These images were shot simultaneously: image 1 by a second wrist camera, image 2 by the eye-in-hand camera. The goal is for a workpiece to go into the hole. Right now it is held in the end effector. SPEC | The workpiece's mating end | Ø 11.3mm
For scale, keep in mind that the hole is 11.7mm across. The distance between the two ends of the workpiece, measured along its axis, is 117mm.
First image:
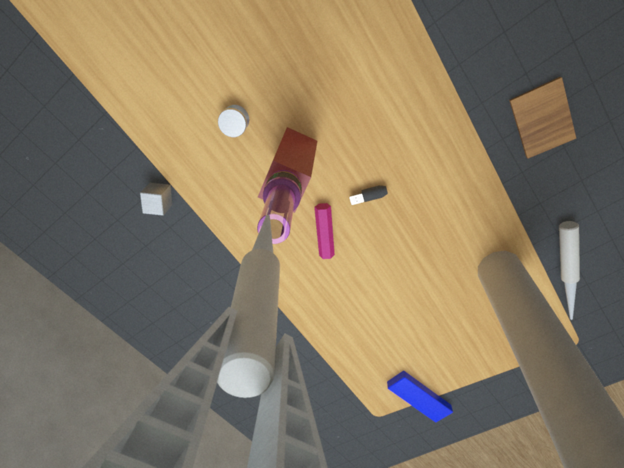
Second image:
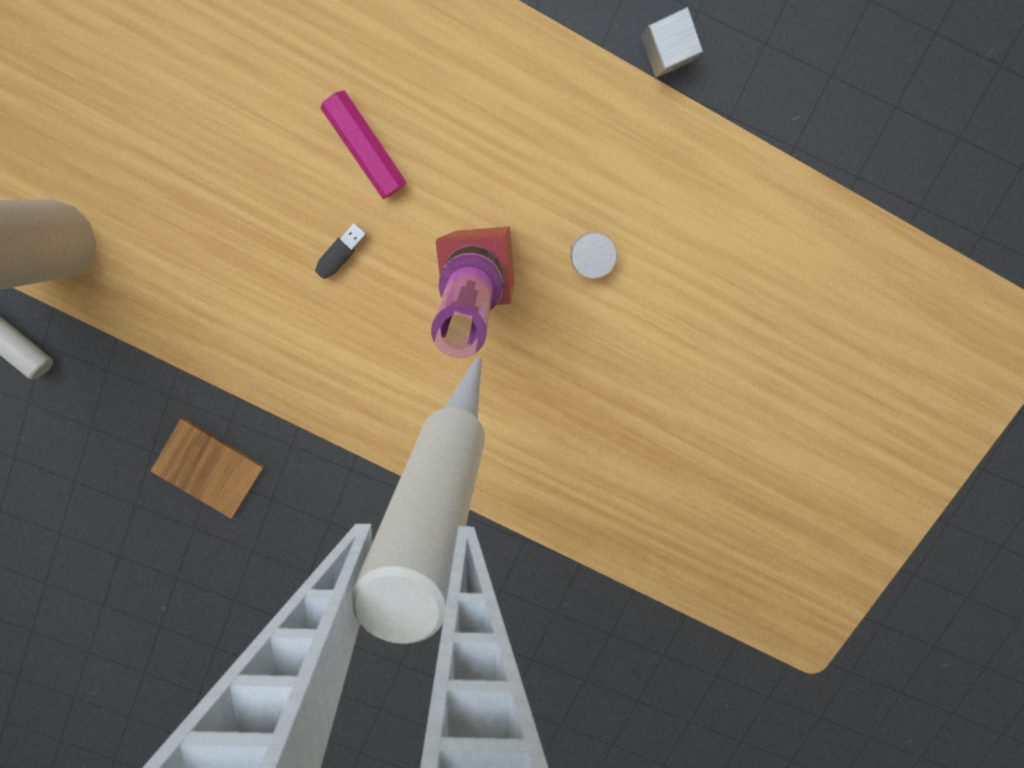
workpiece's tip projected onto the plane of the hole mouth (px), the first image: (269, 212)
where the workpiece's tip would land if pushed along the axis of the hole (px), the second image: (479, 353)
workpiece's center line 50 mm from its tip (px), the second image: (455, 429)
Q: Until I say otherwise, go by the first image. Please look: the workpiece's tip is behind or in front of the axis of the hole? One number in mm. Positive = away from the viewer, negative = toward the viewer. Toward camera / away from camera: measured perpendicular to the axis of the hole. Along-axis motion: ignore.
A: -9
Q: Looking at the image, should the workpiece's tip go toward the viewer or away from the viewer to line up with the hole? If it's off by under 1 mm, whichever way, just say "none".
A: away
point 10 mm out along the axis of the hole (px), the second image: (456, 342)
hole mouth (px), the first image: (273, 229)
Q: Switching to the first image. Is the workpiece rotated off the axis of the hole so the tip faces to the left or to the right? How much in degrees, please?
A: left, 3°
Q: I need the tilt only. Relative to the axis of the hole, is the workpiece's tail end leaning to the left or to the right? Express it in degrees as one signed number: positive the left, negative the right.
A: -3
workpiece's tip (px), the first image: (267, 216)
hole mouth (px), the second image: (458, 332)
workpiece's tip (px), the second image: (478, 360)
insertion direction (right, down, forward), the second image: [0.01, -0.38, 0.92]
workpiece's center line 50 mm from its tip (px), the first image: (261, 261)
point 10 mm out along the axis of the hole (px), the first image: (271, 236)
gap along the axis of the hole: 6 mm
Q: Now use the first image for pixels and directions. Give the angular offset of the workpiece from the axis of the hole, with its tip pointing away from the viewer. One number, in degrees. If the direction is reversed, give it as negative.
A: -1
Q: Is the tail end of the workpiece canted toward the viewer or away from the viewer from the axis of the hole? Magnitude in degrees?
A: away, 1°
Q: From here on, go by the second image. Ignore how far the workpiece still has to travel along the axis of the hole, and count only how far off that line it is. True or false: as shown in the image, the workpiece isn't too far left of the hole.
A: True
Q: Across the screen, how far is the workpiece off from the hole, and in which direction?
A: 8 mm to the right
